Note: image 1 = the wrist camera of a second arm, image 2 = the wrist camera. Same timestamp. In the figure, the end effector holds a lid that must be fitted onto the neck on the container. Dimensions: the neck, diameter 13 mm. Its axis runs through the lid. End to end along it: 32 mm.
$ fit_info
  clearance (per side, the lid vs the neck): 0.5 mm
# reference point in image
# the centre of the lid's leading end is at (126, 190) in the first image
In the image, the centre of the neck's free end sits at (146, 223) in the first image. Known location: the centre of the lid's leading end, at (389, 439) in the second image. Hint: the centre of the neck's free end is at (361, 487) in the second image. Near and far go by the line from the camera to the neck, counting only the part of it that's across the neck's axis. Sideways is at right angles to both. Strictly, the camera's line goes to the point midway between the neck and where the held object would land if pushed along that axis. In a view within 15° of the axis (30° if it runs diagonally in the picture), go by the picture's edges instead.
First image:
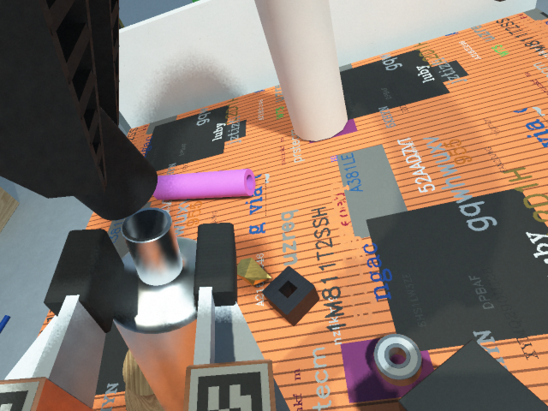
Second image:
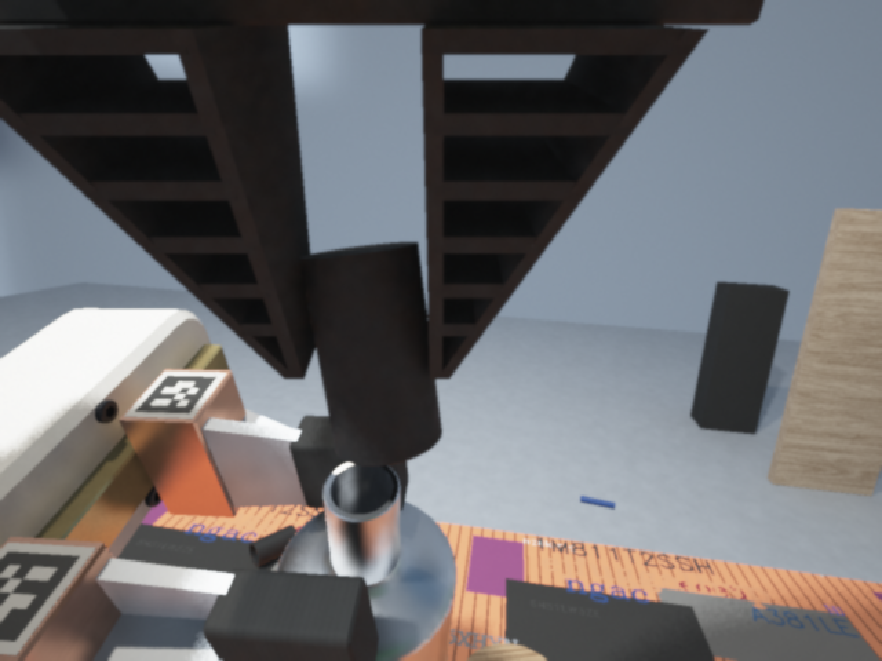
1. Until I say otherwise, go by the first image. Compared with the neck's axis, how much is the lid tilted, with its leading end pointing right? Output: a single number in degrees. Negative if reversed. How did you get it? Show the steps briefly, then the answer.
Leading end at (126, 190)
10 mm back along its center line: (101, 166)
If it were straight, that would be at (115, 158)
The difference has a component of 16.3 px left
At about 4.57 px/mm, that's 16.3 / 4.57 = 3.6 mm
Its back end leans asin(3.6 / 10) = 21° that way, so its leading end points right
Answer: 21
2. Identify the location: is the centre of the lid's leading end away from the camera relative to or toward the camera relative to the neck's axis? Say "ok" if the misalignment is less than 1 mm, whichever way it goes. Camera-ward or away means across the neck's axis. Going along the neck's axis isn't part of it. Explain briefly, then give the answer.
The first image: leading end at (126, 190), neck at (146, 223)
The second image: leading end at (389, 439), neck at (361, 487)
Let g be the gap along the axis, d the offset away from the first image's camera, and s the offset to the right in the first image
s ≈ -2.1 mm
In the first image it looks 9.6 mm out along the axis: 0.73 g + 0.69 d + 0.01 s = 9.6
In the second image it looks 5.0 mm across the axis (right is positive): 0.99 d + 0.11 s = 5.0
Solving: g = 8.2 mm, d = 5.3 mm
Answer: away
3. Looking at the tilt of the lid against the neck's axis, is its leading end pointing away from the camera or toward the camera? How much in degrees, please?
away, 4 degrees
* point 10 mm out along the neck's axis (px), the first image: (137, 195)
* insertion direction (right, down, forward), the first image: [-0.02, 0.73, 0.68]
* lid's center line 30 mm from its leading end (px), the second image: (361, 261)
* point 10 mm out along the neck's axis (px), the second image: (359, 446)
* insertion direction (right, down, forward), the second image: [-0.05, 0.83, 0.55]
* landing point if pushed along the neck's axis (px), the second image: (389, 472)
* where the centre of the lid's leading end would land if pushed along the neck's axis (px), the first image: (134, 213)
